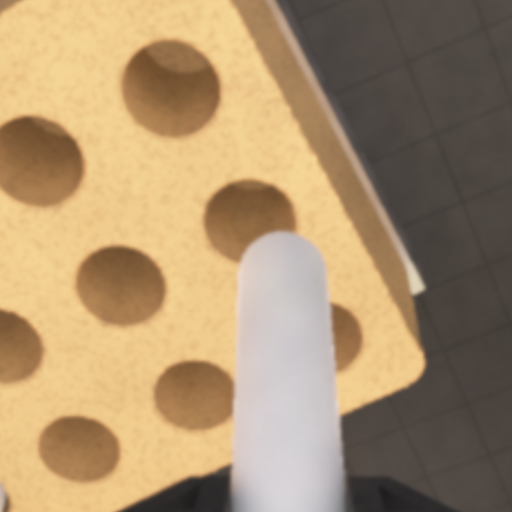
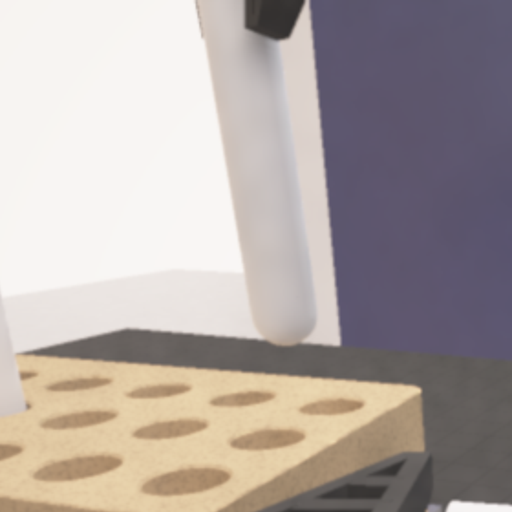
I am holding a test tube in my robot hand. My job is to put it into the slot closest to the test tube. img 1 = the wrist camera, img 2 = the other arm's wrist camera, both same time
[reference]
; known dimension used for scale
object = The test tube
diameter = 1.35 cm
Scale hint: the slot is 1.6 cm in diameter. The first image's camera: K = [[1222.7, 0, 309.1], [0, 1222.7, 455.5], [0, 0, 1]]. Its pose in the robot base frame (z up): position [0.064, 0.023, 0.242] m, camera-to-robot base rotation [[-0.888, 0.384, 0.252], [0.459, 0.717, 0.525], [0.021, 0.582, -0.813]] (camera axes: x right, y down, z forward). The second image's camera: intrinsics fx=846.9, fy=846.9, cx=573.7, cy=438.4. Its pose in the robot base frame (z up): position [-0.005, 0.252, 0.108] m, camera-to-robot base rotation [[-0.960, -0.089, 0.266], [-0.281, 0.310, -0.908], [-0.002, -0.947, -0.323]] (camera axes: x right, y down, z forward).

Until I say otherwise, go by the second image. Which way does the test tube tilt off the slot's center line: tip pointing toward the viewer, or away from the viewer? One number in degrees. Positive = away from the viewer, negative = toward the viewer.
1.7

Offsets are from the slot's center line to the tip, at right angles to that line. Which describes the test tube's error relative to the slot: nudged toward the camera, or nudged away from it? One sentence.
It's nudged toward the camera.

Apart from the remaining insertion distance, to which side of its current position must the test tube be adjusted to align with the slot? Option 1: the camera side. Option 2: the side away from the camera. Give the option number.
2

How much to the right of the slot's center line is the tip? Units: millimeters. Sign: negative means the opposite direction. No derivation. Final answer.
7

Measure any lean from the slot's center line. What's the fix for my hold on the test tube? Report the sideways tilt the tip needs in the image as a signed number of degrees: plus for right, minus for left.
-2.3°

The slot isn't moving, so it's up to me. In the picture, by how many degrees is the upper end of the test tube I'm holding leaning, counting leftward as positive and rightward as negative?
2.3°
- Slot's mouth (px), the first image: [249, 224]
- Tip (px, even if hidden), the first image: [282, 255]
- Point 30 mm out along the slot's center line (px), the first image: [246, 309]
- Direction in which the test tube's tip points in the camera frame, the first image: [-0.03, -0.62, 0.78]
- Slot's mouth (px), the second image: [267, 437]
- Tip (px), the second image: [289, 343]
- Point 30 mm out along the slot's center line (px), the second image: [251, 303]
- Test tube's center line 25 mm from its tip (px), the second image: [270, 224]
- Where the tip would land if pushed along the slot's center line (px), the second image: [299, 438]
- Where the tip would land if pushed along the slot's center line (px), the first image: [282, 198]
